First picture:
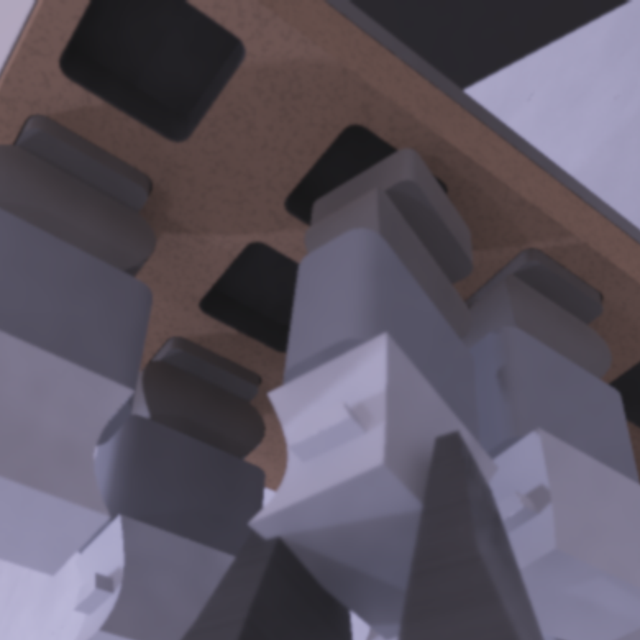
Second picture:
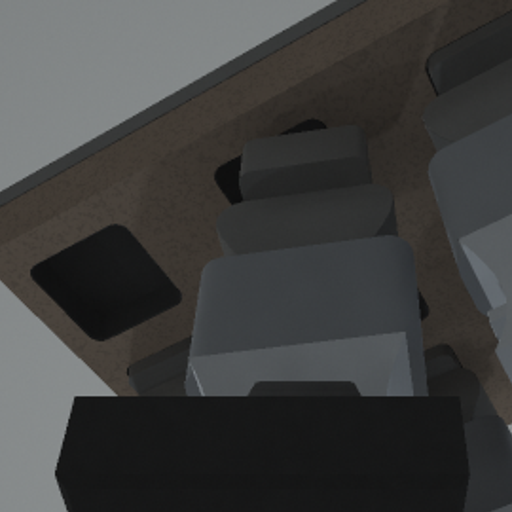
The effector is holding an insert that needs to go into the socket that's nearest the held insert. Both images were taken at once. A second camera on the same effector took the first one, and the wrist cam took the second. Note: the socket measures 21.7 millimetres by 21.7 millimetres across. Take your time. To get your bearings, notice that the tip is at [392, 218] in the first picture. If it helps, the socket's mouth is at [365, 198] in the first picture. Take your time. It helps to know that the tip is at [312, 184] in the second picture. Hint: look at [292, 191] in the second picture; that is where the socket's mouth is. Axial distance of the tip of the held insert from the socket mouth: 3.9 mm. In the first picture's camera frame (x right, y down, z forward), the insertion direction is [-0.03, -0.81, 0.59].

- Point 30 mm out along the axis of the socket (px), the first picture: [366, 315]
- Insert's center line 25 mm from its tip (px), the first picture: [390, 305]
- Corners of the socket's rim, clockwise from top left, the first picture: [353, 120], [451, 189], [376, 265], [280, 206]
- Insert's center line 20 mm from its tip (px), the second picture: [311, 250]
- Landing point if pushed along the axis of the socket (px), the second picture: [310, 172]
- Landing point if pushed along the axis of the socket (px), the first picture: [392, 205]
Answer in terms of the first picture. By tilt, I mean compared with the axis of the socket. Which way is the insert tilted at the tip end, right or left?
Right
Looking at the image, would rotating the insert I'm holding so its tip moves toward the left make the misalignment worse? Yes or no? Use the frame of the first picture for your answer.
No
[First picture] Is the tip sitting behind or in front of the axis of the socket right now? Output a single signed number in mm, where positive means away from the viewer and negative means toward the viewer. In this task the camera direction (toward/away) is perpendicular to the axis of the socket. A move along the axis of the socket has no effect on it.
1.5
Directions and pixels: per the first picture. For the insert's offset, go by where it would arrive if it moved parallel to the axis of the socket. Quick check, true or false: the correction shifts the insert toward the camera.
True
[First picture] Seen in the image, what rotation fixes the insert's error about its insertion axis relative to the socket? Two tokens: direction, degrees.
anticlockwise 18
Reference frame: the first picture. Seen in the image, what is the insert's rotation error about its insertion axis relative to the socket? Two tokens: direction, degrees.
clockwise 18
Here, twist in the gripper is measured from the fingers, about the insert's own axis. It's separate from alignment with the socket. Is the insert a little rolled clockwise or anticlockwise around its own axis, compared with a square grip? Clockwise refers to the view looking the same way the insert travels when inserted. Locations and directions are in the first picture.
Anticlockwise
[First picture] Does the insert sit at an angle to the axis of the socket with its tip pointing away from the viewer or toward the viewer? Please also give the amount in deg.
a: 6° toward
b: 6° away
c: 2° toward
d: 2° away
b
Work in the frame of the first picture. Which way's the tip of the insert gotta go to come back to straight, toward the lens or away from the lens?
Toward
